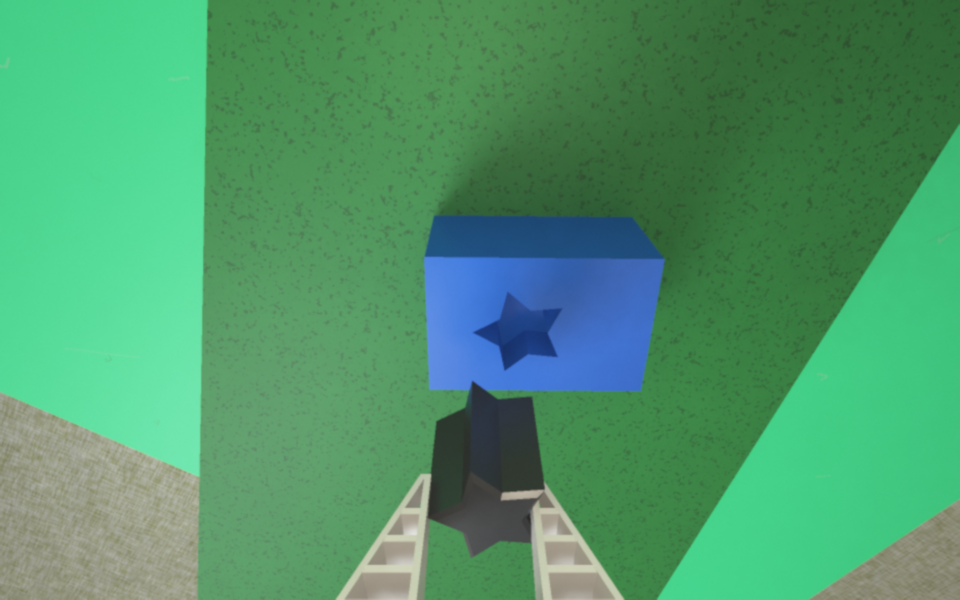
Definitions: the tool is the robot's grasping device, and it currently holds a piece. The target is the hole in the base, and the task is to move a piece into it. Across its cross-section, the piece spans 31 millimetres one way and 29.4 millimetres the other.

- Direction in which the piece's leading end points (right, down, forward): [0.00, -0.46, 0.89]
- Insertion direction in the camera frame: [0.00, -0.46, 0.89]
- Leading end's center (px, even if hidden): [488, 418]
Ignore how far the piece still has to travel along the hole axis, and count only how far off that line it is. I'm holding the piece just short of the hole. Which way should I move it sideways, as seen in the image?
Right.
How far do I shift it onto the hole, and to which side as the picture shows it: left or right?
12.6 mm to the right
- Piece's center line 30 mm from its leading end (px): [490, 493]
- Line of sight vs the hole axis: 31.2°
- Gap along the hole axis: 0.0241 m
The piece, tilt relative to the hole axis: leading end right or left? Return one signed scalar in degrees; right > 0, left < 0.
0.0
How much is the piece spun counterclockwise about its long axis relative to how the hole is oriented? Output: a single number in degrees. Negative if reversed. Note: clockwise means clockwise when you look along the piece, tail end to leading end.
0.6
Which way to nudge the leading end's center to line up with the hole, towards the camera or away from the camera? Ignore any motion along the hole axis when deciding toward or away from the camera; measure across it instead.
Towards
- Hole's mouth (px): [521, 333]
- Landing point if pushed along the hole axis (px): [487, 373]
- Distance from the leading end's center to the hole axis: 0.0201 m
